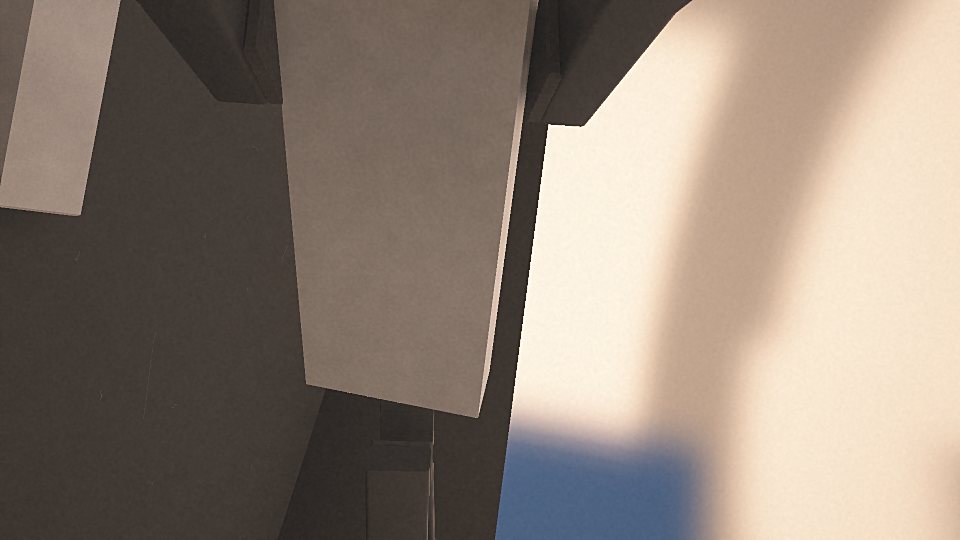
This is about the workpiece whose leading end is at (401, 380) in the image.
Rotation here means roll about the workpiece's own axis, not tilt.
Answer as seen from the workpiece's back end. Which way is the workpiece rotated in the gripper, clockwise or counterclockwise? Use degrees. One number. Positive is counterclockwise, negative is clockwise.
-15.8

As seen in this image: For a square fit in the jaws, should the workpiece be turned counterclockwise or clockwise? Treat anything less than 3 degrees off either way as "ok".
Counterclockwise

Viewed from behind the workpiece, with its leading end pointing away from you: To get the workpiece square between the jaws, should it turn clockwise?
No

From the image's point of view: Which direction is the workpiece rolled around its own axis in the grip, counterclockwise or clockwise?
Clockwise
